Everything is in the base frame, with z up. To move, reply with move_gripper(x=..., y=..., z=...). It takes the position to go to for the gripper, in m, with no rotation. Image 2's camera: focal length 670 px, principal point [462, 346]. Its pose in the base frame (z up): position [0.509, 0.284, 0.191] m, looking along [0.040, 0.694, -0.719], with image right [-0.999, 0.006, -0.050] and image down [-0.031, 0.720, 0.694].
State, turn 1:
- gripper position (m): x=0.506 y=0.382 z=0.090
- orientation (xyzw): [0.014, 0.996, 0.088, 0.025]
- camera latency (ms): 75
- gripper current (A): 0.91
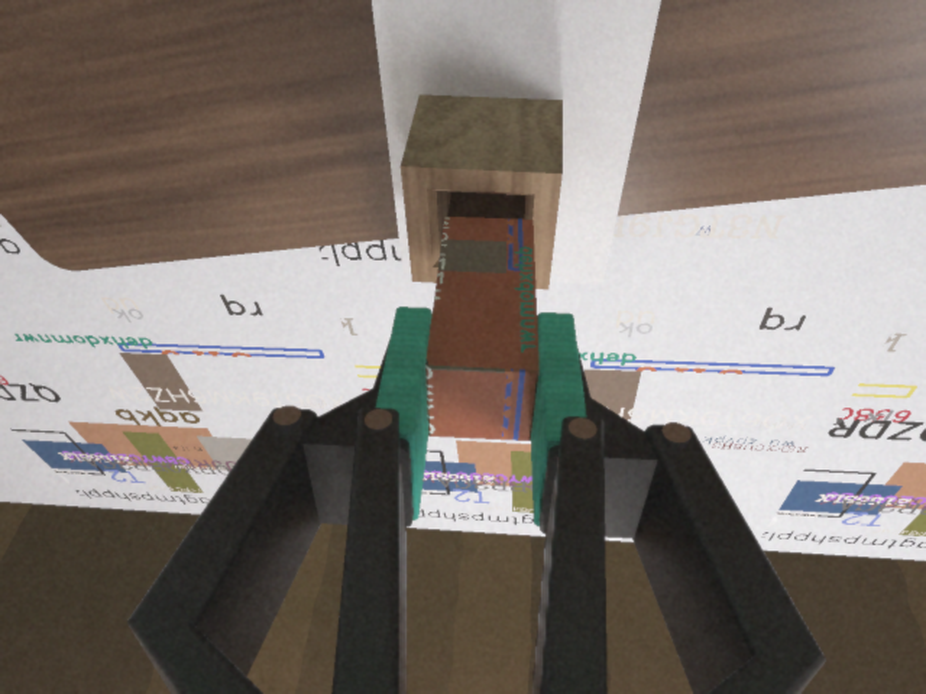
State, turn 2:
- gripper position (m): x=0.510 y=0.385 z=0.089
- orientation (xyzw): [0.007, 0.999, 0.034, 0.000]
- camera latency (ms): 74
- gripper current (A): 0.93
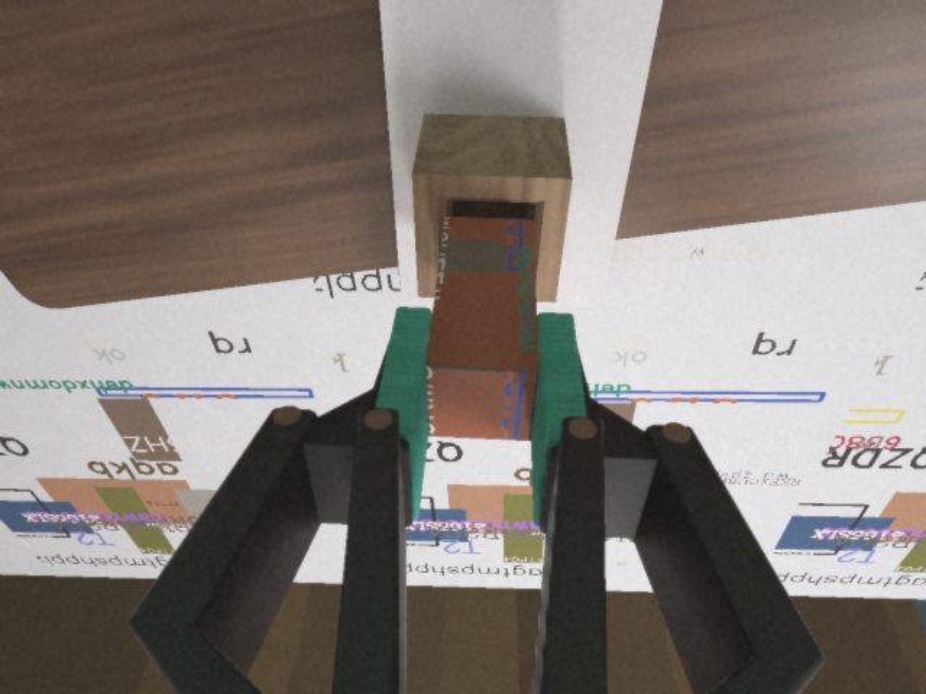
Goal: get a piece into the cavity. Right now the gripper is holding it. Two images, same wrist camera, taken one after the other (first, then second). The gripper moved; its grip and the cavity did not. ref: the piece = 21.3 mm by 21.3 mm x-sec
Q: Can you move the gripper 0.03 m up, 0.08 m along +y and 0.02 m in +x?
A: move_gripper(x=0.530, y=0.465, z=0.119)

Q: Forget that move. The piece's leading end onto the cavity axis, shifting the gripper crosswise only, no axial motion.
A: move_gripper(x=0.510, y=0.385, z=0.089)
